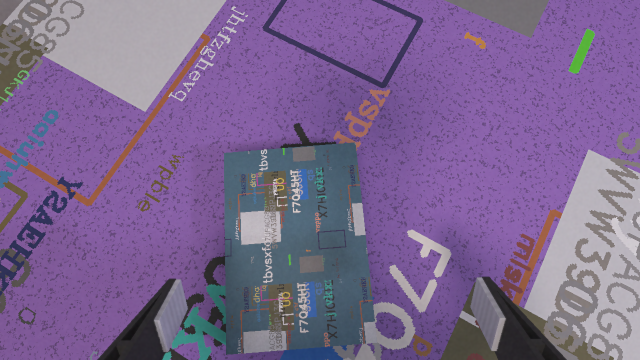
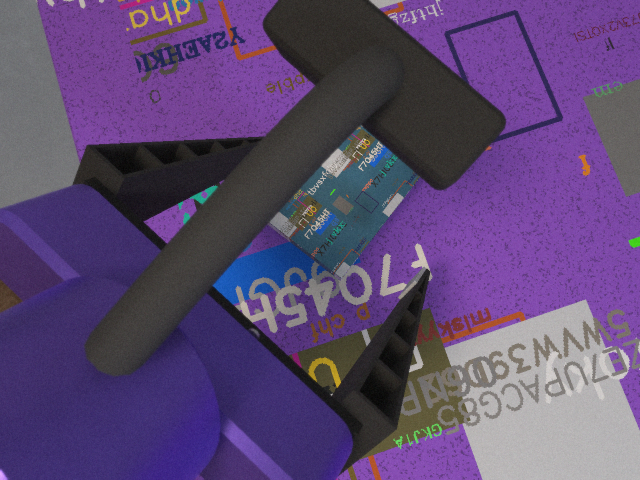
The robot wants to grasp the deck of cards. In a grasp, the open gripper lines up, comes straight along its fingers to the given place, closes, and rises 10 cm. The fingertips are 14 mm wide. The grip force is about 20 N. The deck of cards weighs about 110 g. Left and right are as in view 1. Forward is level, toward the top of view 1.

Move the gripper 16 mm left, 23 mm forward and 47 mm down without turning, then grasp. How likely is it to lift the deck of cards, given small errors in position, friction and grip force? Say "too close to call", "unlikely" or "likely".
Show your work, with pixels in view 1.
Open fingertips: [193, 240] and [399, 238]
Their height above the table: 15 mm
Way in: clear.
The fingers overlap it by 12 mm from their tips.
Width at the pads: 70 mm
Once gripped, the pads press on it about 5° from head-on.
Weight: about 110 g
Center of mass: [296, 242]
The pads can hold that.
Answer: likely
